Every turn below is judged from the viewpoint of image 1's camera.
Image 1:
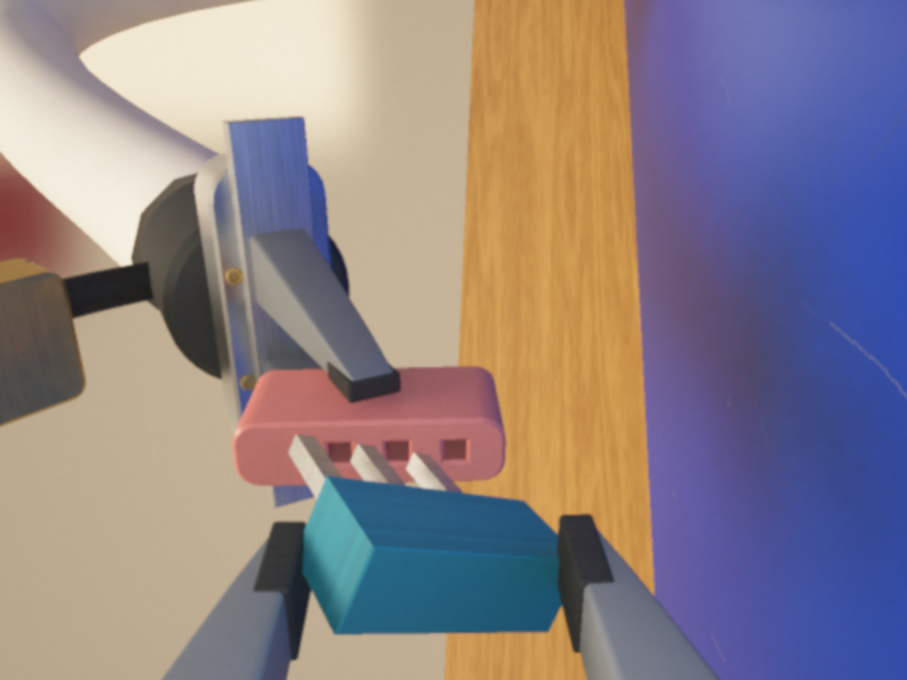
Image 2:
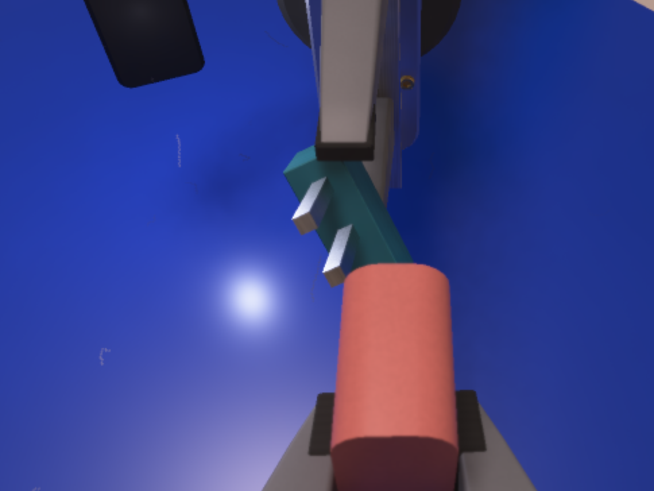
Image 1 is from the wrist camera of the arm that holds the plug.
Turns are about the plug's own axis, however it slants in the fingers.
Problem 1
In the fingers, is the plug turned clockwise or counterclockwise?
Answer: Clockwise
